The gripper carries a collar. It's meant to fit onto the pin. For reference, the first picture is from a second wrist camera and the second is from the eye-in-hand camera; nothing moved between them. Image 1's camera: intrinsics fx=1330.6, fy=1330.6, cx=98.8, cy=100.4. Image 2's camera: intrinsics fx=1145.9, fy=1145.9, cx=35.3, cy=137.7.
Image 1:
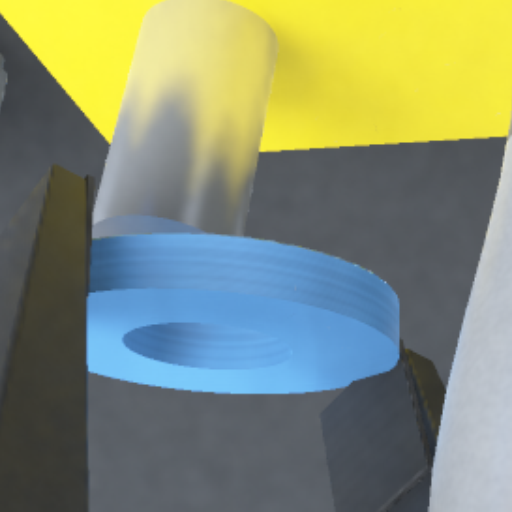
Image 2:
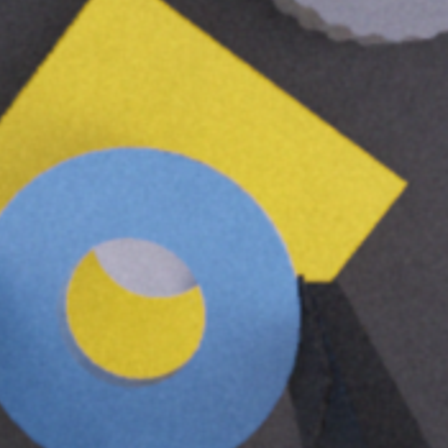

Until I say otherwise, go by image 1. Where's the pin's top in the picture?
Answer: (161, 253)
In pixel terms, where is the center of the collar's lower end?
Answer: (210, 296)
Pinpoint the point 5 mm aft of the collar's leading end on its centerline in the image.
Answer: (207, 331)
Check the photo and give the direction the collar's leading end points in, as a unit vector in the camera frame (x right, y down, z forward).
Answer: [0.10, -0.90, 0.43]
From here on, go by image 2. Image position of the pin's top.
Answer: (159, 230)
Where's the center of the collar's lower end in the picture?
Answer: (136, 306)
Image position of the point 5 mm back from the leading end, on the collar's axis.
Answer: (131, 311)
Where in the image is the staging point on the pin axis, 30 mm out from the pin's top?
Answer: (166, 258)
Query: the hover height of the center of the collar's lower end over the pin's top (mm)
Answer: 8.8 mm
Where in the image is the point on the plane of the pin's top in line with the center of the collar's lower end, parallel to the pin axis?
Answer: (135, 295)
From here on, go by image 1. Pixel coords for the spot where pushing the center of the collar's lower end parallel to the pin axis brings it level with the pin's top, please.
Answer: (221, 239)
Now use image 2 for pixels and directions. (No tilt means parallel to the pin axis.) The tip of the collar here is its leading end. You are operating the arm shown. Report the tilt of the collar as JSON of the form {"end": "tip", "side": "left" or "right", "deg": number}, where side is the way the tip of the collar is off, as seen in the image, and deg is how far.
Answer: {"end": "tip", "side": "right", "deg": 9.3}
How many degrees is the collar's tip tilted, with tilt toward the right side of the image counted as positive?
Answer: 9.3°
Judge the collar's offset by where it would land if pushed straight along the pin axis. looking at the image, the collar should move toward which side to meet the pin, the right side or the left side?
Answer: the right side
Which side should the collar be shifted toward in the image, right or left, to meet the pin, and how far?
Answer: Right, 3.8 mm
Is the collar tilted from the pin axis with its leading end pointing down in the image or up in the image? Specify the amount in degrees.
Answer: Down, 2.7°
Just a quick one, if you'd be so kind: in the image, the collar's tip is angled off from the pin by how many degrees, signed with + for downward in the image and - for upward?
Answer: +2.7°
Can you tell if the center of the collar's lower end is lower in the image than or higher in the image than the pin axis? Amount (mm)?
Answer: Lower, 10.9 mm
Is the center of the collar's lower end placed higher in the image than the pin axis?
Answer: No
